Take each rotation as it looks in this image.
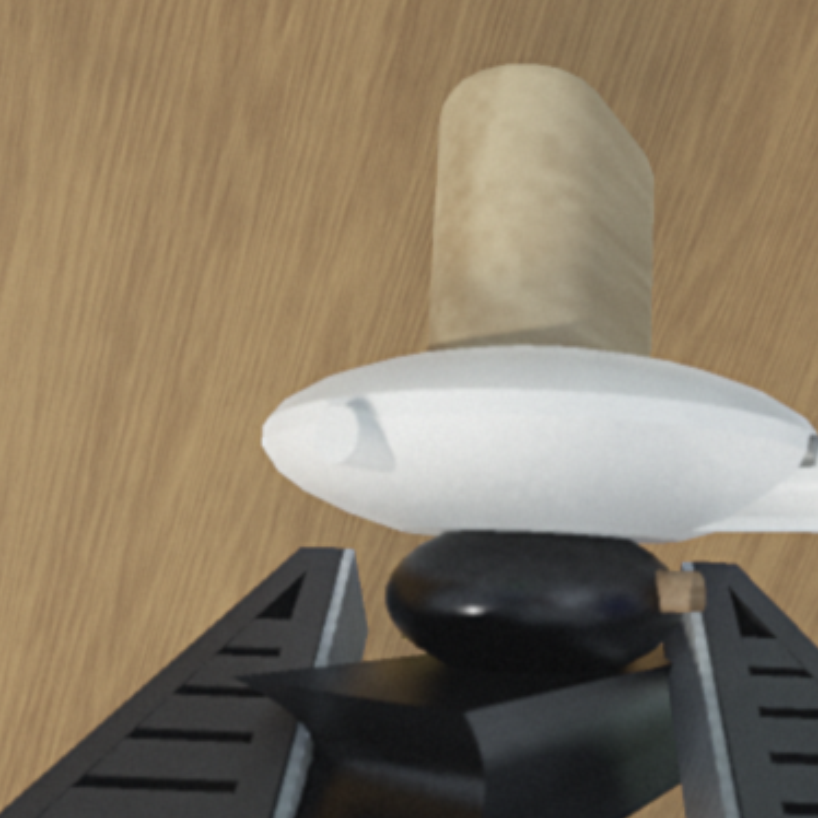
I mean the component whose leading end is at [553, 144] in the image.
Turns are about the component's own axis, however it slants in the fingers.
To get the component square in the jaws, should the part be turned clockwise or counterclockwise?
Clockwise
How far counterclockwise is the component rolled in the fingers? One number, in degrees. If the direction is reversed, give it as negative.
31.0
